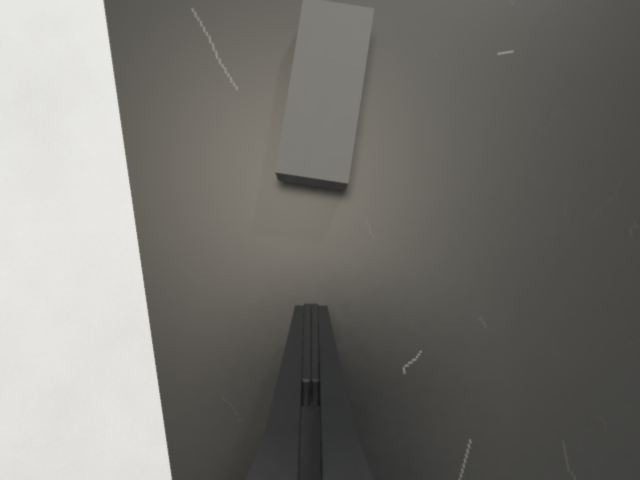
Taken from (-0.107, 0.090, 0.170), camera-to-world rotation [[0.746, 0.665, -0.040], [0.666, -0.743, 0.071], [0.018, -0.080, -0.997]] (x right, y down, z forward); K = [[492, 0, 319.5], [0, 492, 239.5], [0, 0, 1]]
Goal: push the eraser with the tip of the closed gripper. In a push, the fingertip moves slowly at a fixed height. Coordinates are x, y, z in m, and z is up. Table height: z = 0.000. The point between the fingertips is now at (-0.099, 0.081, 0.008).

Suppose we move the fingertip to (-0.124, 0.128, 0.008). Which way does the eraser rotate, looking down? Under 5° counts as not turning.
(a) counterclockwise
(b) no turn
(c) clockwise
a
